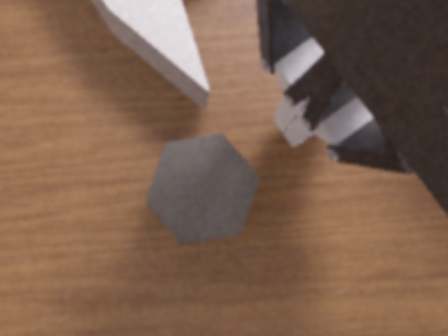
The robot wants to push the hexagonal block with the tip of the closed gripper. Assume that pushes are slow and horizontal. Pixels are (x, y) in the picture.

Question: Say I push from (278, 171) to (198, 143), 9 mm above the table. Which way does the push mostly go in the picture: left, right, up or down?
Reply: left

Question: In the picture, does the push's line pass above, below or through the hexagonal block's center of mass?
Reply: Above it

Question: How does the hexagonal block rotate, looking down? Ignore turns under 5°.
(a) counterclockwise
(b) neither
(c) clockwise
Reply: a
